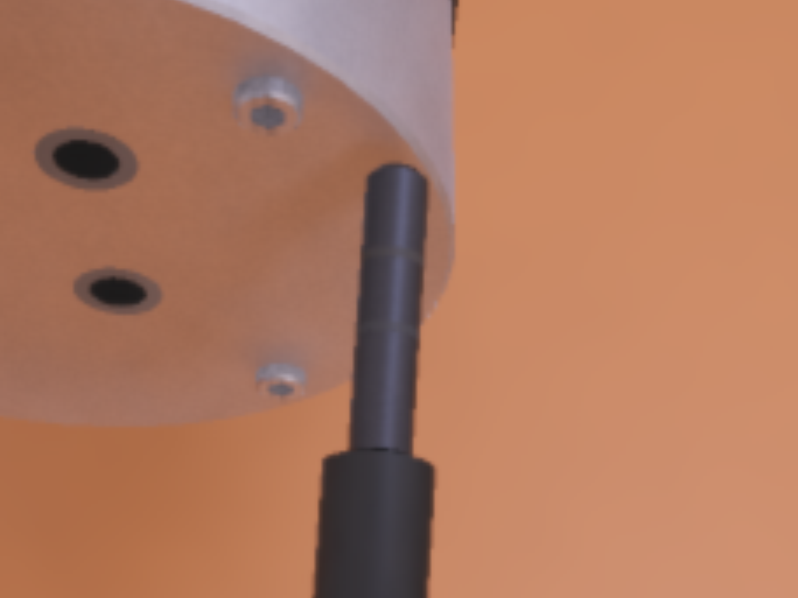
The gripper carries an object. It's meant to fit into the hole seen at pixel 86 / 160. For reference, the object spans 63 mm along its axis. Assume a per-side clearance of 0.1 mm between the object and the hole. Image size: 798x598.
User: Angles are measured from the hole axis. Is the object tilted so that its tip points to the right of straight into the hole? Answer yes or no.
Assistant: yes

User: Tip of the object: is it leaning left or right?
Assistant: Right.

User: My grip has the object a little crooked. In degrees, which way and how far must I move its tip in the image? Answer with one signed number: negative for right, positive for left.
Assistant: 3°

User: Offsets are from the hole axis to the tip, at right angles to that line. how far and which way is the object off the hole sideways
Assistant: 31.0 mm right

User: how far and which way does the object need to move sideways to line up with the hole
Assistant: 31.0 mm left

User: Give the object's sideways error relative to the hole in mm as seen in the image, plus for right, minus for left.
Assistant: +31.0 mm

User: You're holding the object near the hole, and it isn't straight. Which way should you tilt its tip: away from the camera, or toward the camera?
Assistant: away

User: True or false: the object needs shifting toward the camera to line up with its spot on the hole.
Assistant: False

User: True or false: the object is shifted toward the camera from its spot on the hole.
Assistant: True

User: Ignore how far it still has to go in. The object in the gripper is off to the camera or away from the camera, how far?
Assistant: To the camera, 6.7 mm.
